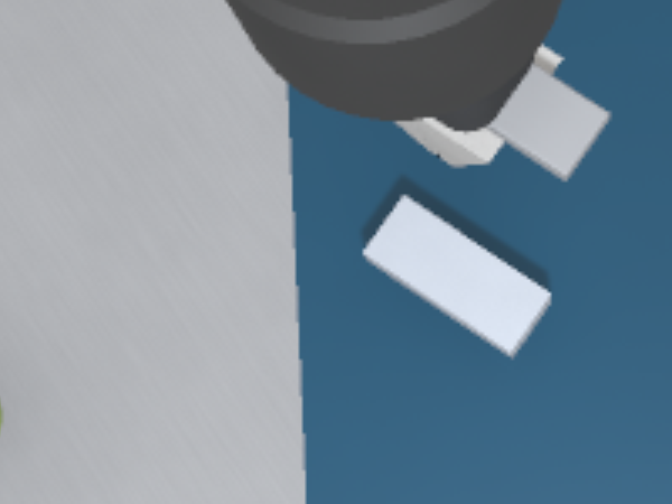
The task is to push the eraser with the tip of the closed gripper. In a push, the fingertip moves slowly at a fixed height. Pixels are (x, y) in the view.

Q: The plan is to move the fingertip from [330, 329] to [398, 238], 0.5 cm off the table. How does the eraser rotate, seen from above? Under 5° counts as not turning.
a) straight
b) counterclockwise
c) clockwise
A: c

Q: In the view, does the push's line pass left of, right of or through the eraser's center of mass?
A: Left of it

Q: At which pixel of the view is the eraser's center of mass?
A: [458, 277]

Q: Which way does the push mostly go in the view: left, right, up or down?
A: up
